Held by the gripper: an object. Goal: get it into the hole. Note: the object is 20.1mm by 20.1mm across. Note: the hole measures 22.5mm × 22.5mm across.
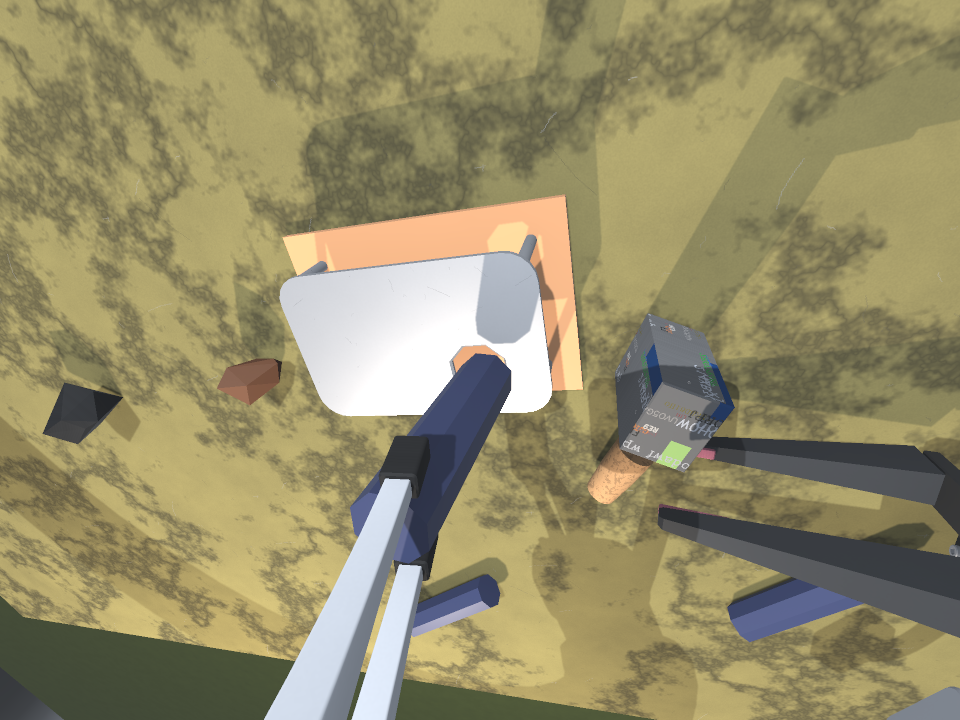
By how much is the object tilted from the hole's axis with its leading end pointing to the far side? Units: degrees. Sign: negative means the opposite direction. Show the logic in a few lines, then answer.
If it were straight, the object would be seen about 35° from end-on
It's seen about 31° from end-on
Its tail end leans 35 - 31 = 4° to the near side, so its leading end points to the far side
Answer: 4
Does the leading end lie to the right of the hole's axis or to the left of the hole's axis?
right
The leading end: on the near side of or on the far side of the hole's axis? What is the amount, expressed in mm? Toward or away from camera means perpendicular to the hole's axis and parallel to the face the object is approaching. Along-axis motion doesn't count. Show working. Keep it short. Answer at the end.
Leading end at (486, 377), hole at (479, 370)
Gap along the axis ≈ 11.7 mm
Pushed straight in, it lands at (492, 362)
Its miss has a component of 12.4 px to the near side
Scale that way ≈ 1.99 px/mm
Offset = 12.4 / 1.99 = 6.2 mm
Answer: near side, 6.2 mm
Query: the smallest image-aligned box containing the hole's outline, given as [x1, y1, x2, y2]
[452, 346, 506, 392]
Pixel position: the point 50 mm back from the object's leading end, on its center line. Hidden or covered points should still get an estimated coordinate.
(439, 450)
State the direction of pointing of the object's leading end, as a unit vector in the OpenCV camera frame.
[0.29, -0.40, 0.87]
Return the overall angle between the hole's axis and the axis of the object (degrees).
8 degrees
